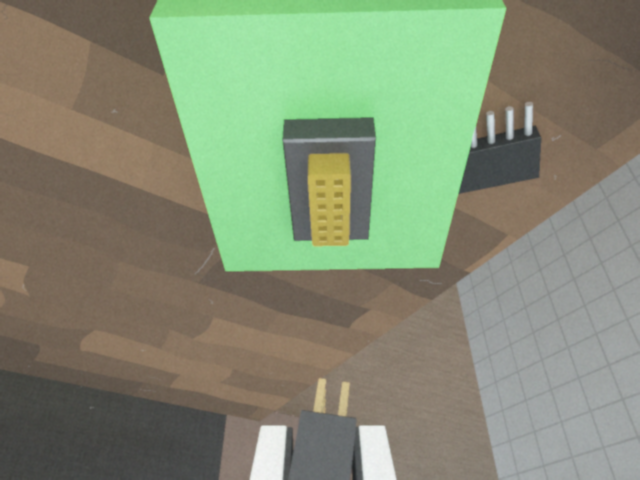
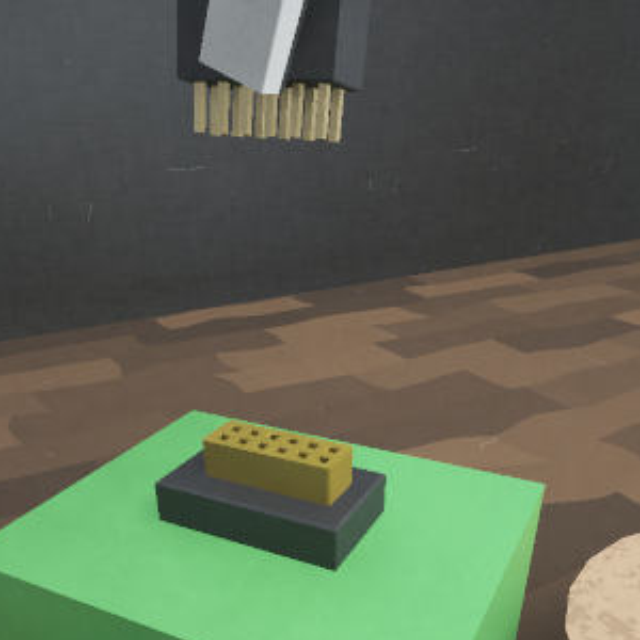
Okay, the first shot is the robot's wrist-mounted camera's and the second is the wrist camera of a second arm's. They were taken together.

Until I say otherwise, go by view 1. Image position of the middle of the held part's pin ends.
(333, 406)
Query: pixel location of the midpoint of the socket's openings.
(329, 213)
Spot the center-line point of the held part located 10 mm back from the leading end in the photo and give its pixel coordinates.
(326, 449)
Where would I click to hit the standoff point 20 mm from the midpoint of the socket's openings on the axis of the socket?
(330, 264)
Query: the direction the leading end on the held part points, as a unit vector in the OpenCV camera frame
[0.15, -0.74, 0.65]
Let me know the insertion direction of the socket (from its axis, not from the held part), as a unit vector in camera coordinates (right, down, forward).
[0.00, -0.77, 0.64]
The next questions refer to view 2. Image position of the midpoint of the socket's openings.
(276, 443)
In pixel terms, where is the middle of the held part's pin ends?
(264, 137)
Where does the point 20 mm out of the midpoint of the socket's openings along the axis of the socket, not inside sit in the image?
(273, 357)
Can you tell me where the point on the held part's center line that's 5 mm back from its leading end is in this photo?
(266, 105)
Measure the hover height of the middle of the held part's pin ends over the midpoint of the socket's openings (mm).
61.3
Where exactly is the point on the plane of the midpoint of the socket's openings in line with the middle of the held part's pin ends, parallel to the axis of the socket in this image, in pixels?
(275, 442)
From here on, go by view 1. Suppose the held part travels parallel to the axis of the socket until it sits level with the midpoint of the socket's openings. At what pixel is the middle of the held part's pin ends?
(329, 213)
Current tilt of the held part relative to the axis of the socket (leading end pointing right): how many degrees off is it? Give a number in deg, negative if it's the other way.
+9
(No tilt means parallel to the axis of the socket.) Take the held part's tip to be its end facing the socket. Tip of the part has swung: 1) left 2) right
2
